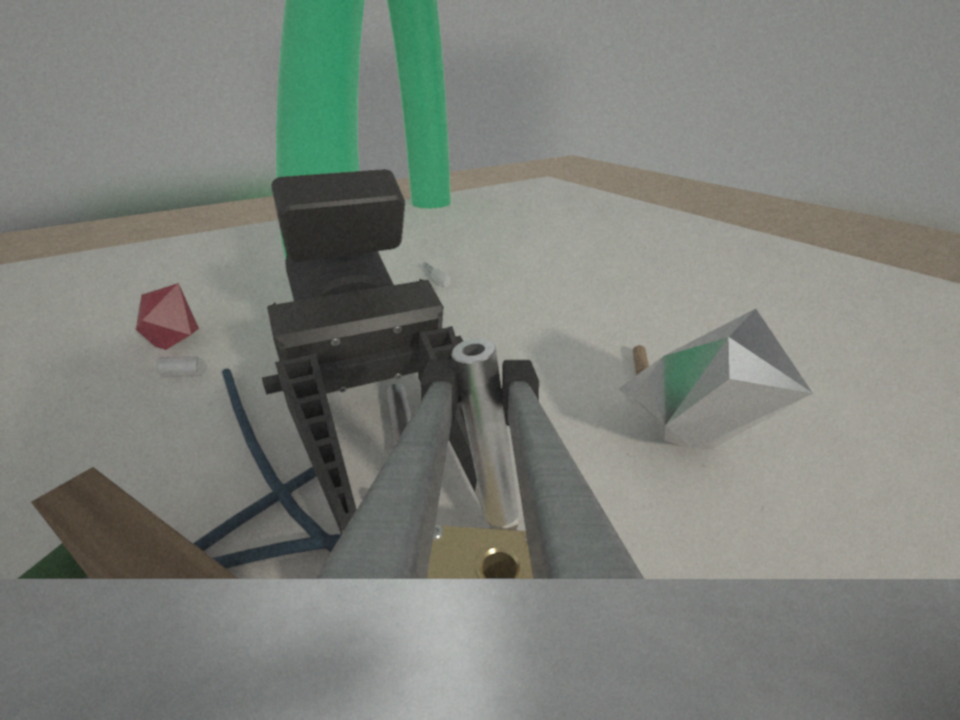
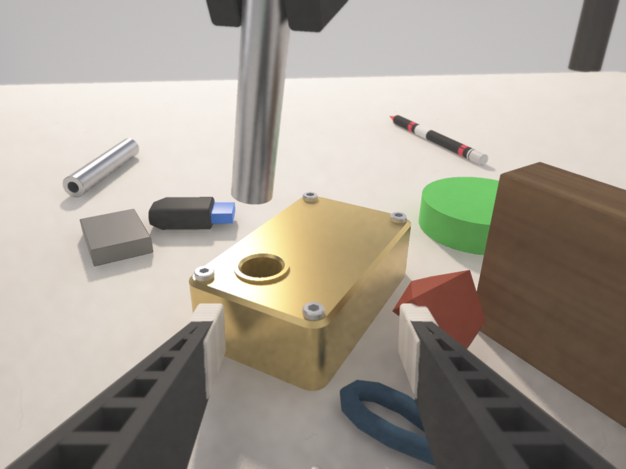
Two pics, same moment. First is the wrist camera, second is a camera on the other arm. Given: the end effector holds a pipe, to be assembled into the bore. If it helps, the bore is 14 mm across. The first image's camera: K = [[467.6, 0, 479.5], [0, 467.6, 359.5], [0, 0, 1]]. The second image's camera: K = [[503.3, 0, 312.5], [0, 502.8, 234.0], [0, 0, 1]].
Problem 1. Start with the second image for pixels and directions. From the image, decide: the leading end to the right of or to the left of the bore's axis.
left
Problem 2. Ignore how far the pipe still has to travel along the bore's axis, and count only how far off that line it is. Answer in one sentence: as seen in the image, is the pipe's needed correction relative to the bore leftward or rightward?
Its needed correction is rightward.
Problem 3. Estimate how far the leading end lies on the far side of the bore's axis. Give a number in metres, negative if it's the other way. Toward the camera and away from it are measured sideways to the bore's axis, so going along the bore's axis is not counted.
-0.0030
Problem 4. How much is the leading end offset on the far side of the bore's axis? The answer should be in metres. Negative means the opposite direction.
-0.0030
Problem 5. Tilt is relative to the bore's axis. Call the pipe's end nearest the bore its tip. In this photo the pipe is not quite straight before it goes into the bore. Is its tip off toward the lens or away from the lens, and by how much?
Away from the lens, 4°
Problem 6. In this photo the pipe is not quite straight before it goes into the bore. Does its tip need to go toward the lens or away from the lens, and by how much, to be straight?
Toward the lens, 4°
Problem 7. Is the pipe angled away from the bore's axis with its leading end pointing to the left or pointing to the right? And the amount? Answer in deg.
left, 7°
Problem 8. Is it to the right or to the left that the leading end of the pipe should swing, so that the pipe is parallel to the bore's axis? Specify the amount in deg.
right, 7°
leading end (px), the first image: [501, 511]
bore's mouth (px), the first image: [499, 566]
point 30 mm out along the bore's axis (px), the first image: [501, 515]
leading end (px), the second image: [251, 194]
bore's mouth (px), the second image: [261, 265]
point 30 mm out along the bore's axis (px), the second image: [258, 183]
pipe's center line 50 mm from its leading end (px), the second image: [266, 22]
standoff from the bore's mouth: 0.0275 m
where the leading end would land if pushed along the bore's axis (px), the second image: [255, 270]
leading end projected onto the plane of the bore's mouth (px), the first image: [499, 557]
